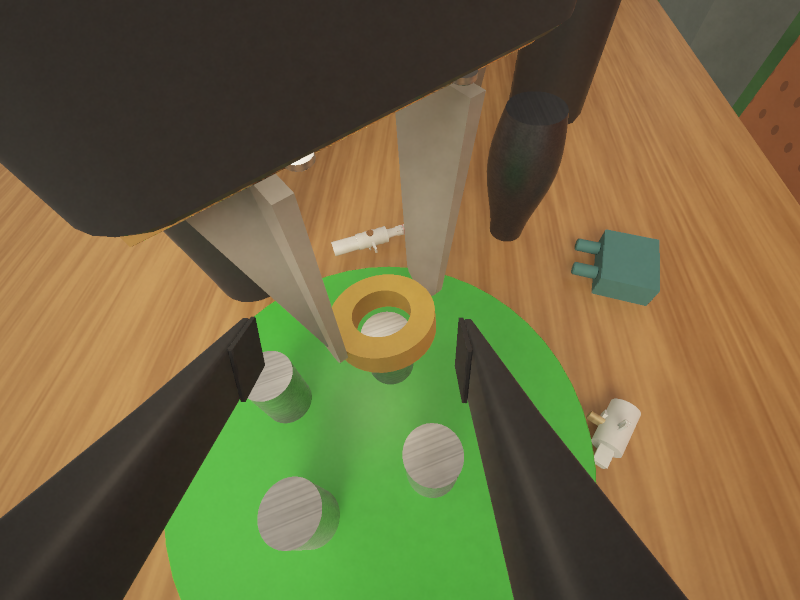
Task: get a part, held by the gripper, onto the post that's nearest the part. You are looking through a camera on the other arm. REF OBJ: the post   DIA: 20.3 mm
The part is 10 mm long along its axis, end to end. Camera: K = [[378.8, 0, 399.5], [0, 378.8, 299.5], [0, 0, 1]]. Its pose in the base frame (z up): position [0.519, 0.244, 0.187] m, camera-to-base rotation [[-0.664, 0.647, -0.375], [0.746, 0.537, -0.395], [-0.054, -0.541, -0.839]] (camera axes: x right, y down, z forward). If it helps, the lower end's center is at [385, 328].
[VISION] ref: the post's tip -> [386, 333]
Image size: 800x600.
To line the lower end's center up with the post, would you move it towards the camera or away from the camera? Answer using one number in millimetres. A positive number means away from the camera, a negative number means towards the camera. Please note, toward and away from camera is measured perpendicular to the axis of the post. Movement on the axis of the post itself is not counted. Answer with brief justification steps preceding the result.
Lower end at [385, 328], post at [386, 333]
Gap along the axis ≈ 5.4 mm
Pushed straight on, it lands at [386, 334]
Its miss has a component of 1.3 px towards the camera
Scale that way ≈ 2.23 px/mm
Offset = 1.3 / 2.23 = 0.6 mm
Answer: 0.6

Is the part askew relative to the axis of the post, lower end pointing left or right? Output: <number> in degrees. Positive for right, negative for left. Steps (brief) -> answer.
Lower end at [385, 328]
10 mm back along its center line: [381, 312]
If it were straight, that would be at [382, 315]
The difference has a component of 1.2 px left
At about 2.75 px/mm, that's 1.2 / 2.75 = 0.4 mm
Its top leans asin(0.4 / 10) = 2° that way, so its lower end points right
Answer: 2

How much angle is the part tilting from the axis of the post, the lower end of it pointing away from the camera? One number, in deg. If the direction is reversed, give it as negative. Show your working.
Lower end at [385, 328]
10 mm back along its center line: [381, 312]
If it were straight, that would be at [382, 315]
The difference has a component of 3.7 px away from the camera
At about 2.35 px/mm, that's 3.7 / 2.35 = 1.6 mm
Its top leans asin(1.6 / 10) = 9° that way, so its lower end points towards the camera
Answer: -9

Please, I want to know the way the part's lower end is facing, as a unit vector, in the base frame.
[0.06, 0.15, -0.99]

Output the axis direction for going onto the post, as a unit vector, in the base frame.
[0.00, 0.00, -1.00]

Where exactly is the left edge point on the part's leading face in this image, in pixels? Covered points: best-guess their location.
[335, 339]

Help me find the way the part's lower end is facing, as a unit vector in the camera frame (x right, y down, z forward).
[0.12, 0.65, 0.75]

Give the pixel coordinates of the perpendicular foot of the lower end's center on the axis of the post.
[384, 327]

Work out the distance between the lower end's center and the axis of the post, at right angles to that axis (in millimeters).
0.6
